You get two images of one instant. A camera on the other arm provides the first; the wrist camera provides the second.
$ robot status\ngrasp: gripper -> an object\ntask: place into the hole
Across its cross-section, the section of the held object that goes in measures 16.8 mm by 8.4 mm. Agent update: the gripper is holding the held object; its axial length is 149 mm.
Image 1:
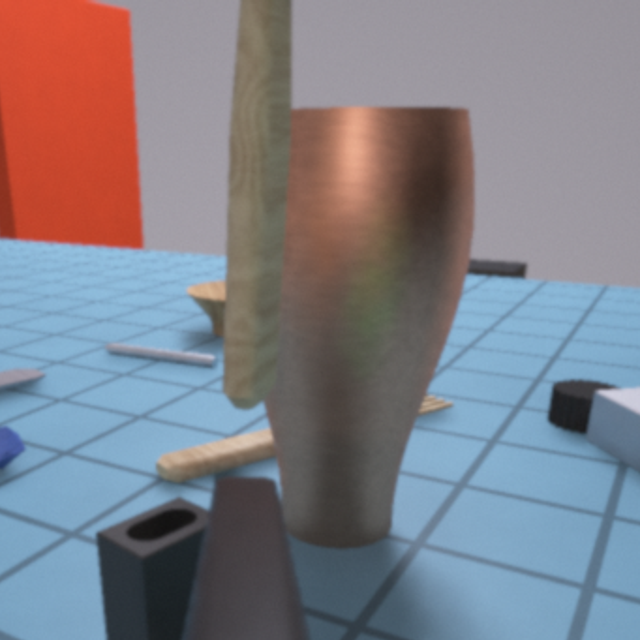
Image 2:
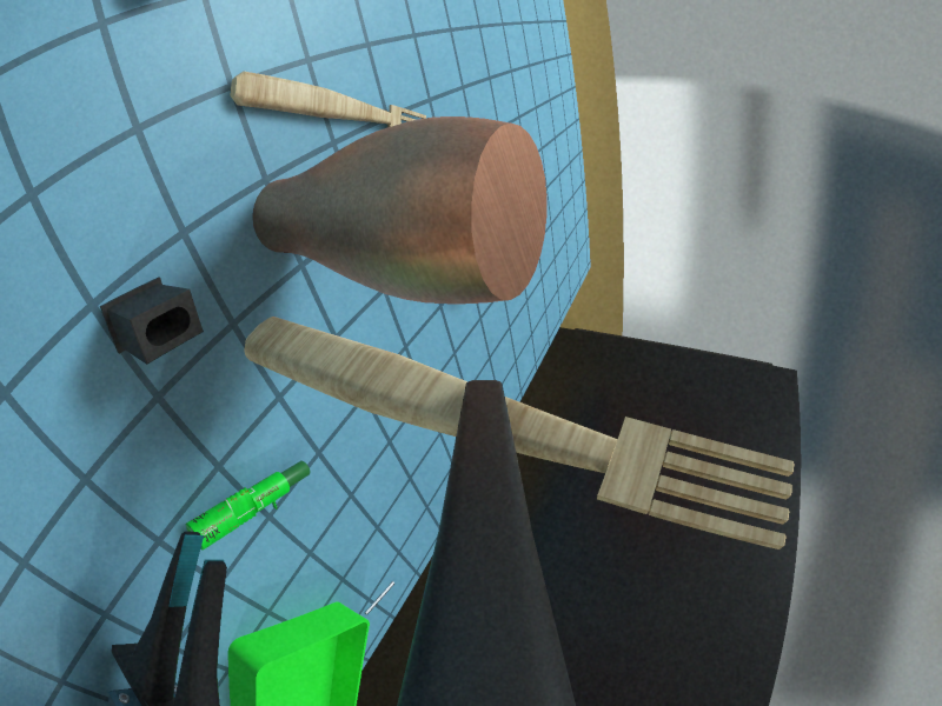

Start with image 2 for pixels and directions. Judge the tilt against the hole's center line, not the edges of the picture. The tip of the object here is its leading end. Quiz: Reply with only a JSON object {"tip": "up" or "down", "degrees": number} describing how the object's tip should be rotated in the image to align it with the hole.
{"tip": "down", "degrees": 3}
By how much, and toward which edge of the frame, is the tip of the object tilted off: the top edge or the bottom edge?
3° toward the top edge
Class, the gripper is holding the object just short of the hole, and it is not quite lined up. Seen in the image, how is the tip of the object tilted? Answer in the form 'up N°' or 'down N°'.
up 3°
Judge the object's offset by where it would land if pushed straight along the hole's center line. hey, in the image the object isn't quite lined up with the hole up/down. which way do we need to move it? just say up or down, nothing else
down
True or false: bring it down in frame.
True
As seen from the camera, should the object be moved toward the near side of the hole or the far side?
near
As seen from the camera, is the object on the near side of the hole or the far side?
far
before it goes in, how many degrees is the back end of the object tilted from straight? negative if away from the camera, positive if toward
-2°
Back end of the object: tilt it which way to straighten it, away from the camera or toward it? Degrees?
Toward the camera, 2°
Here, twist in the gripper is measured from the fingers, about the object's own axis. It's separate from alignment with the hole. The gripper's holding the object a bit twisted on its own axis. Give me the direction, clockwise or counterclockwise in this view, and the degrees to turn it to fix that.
Clockwise, 21°
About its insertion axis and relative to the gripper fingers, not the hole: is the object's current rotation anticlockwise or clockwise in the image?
anticlockwise
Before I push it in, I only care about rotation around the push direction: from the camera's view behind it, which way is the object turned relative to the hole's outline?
Counterclockwise
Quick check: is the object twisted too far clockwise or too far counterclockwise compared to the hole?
counterclockwise
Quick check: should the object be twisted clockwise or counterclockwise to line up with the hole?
clockwise
